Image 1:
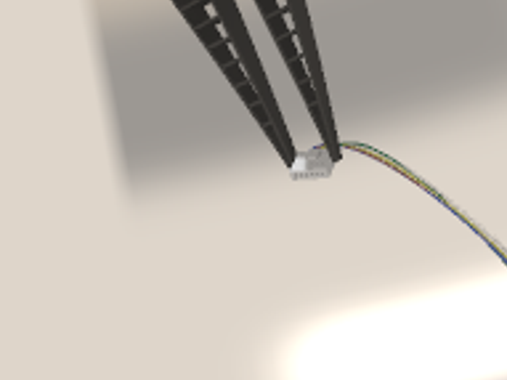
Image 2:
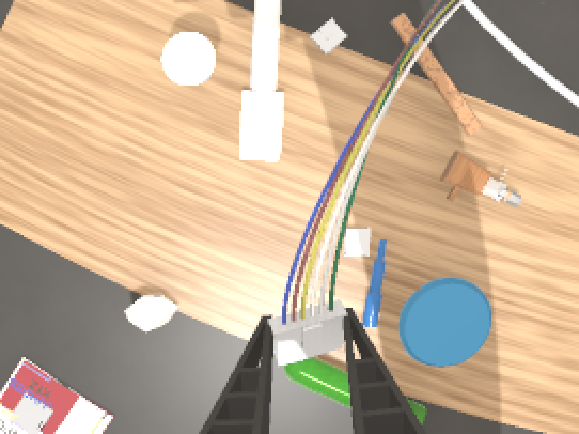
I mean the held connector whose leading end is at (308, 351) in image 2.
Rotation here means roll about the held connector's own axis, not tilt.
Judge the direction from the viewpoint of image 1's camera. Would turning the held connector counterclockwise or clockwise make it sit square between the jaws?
counterclockwise
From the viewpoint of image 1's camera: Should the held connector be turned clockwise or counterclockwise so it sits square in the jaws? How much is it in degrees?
16° counterclockwise
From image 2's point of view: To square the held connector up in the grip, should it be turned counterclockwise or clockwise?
clockwise
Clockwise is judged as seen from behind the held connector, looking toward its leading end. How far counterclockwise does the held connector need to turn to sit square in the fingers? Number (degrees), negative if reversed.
-16
